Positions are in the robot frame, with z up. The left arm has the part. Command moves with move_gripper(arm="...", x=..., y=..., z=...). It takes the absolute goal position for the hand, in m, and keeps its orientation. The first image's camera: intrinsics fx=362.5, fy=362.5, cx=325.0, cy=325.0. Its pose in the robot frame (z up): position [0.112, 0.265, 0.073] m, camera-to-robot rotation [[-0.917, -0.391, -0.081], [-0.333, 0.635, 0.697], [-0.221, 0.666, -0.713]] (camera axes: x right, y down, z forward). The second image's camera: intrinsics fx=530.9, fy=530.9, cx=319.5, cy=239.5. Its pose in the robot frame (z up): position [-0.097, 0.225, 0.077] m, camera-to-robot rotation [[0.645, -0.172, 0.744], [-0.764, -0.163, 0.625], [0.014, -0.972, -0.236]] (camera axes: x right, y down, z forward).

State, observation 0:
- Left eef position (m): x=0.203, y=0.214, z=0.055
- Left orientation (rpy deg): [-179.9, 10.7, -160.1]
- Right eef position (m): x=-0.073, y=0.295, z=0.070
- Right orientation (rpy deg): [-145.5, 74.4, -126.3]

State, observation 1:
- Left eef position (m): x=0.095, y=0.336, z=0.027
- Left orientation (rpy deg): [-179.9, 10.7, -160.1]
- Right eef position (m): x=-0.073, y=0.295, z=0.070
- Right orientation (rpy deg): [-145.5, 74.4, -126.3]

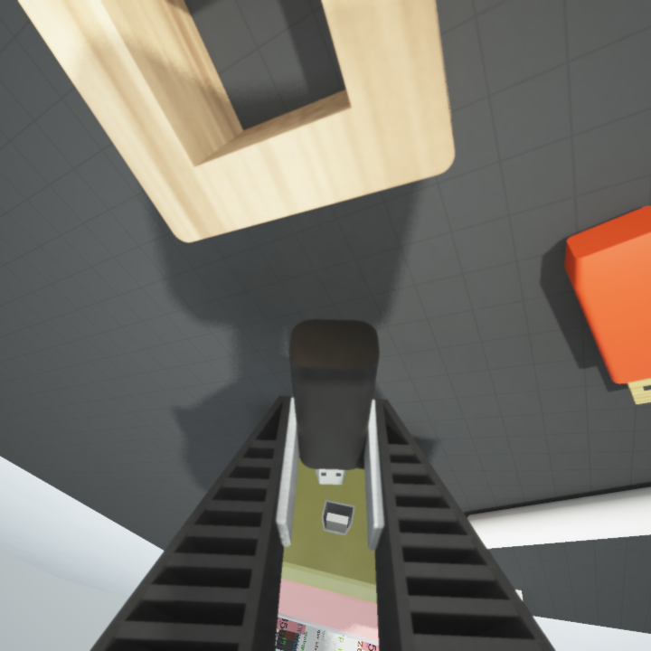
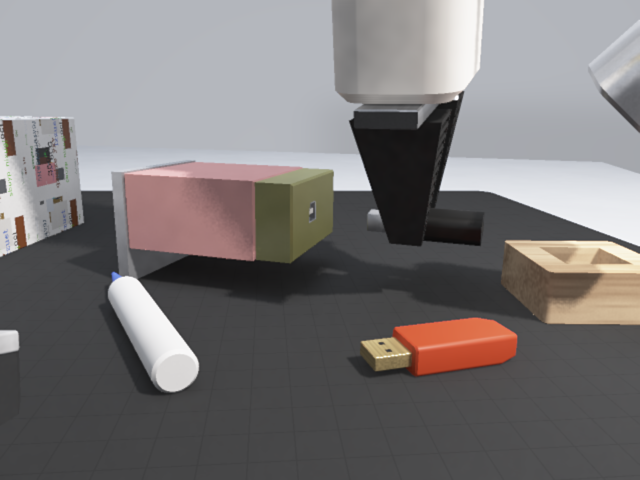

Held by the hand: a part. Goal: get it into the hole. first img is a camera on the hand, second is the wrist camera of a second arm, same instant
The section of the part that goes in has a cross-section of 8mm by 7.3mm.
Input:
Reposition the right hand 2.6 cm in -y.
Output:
move_gripper(arm="right", x=-0.073, y=0.269, z=0.070)
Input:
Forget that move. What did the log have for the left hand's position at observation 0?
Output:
x=0.203, y=0.214, z=0.055
